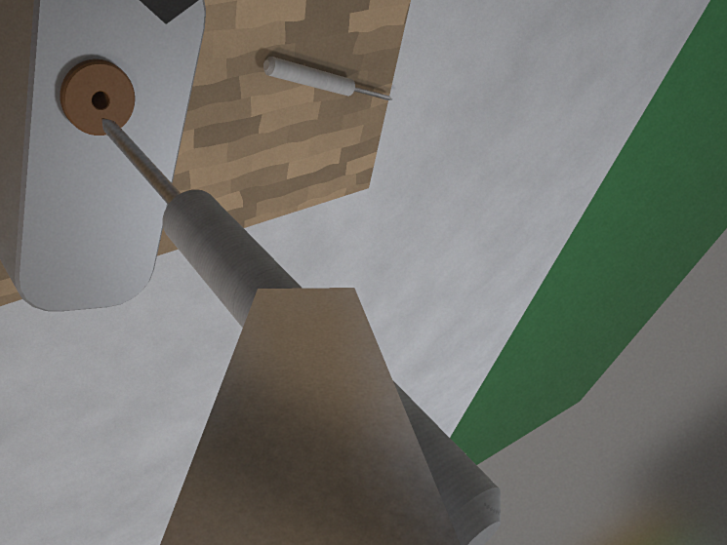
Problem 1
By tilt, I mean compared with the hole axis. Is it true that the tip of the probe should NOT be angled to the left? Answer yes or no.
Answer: no

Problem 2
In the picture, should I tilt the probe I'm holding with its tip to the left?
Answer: Yes

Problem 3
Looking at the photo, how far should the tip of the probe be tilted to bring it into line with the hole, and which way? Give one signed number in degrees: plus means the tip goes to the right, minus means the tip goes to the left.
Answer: -2.3°

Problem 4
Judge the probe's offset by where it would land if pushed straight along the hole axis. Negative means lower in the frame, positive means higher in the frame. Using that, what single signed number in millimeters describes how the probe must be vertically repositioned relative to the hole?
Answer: -4.6 mm

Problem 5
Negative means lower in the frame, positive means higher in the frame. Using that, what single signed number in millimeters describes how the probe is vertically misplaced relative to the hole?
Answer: +4.6 mm

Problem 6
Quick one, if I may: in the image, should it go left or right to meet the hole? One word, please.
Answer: right

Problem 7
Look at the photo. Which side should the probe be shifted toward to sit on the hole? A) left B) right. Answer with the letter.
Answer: B
